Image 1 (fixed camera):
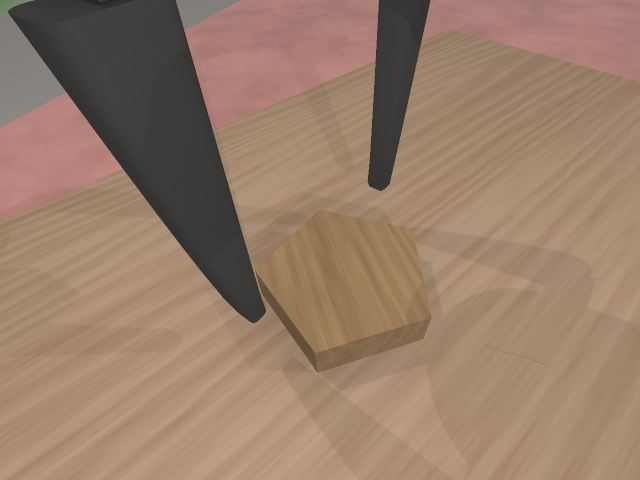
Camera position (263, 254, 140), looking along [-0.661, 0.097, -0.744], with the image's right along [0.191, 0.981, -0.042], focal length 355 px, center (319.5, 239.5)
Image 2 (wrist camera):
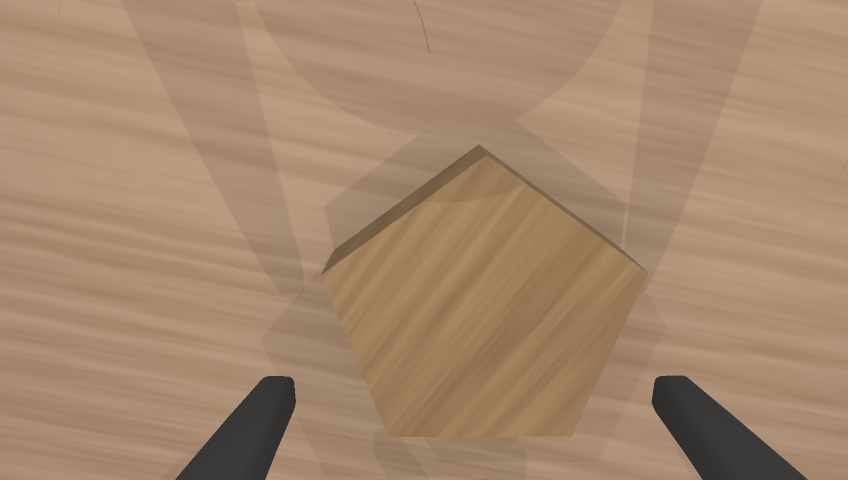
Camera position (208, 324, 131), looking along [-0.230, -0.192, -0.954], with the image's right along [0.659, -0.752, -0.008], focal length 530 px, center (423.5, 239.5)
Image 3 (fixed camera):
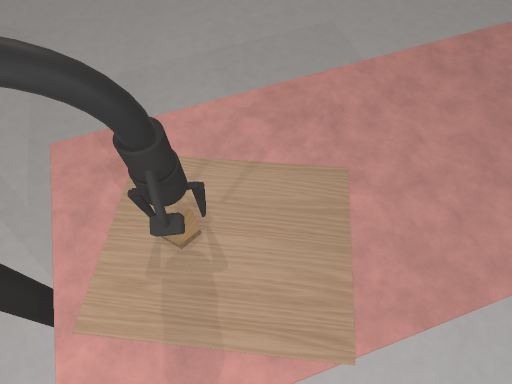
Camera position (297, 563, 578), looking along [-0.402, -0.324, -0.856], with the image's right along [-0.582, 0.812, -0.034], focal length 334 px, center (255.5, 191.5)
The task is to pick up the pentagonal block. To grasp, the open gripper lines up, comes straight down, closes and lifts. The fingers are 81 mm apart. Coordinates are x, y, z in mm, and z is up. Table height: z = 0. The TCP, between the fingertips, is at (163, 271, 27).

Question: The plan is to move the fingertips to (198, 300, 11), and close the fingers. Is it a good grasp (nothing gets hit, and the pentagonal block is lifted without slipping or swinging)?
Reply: No

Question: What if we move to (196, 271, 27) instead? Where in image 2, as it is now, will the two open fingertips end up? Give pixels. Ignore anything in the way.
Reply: (387, 292) and (769, 291)

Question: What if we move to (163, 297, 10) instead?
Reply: (228, 294) and (556, 293)

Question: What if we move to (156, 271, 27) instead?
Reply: (276, 411) and (629, 411)
